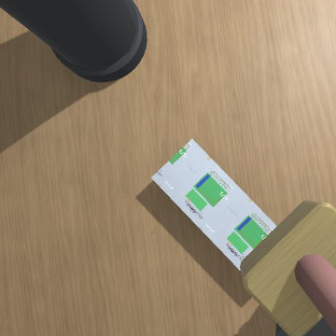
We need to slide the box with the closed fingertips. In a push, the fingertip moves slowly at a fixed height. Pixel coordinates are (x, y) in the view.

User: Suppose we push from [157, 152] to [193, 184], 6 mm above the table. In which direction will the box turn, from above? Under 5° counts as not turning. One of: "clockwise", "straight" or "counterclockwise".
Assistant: straight
